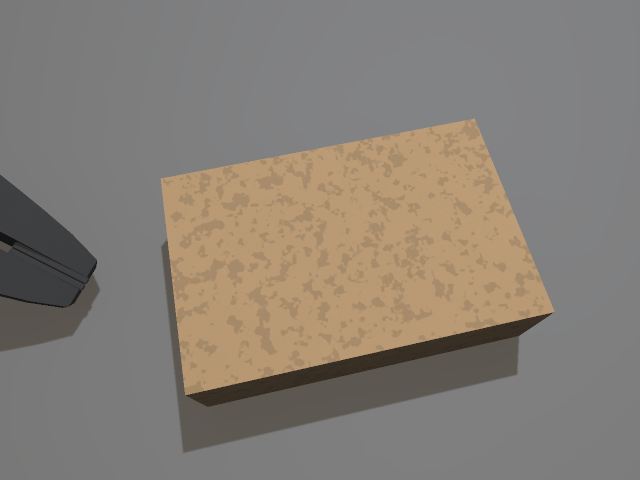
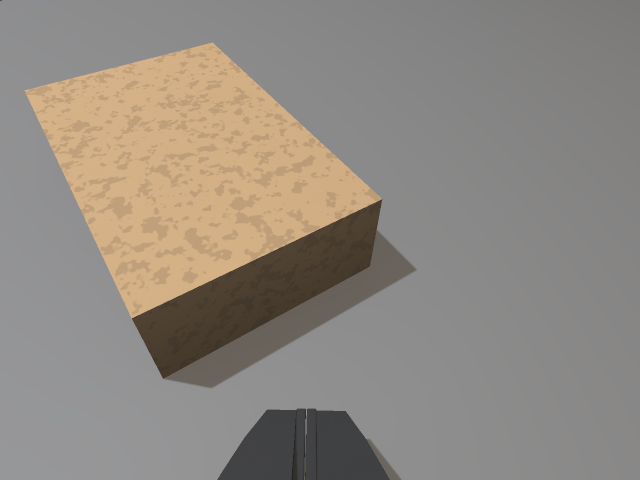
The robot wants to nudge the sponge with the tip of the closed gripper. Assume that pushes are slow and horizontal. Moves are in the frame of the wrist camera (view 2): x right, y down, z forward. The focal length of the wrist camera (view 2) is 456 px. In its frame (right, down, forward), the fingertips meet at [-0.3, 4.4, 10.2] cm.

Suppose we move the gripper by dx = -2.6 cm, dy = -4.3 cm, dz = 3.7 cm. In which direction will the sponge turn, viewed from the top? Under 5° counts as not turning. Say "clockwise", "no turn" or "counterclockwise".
no turn

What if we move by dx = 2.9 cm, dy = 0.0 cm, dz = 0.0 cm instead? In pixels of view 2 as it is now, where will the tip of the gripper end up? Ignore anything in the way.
[435, 437]

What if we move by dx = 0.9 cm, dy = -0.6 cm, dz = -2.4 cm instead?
[355, 465]

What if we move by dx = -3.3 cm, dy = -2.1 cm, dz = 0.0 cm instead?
[156, 342]

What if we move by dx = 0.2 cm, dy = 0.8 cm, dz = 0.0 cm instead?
[312, 473]
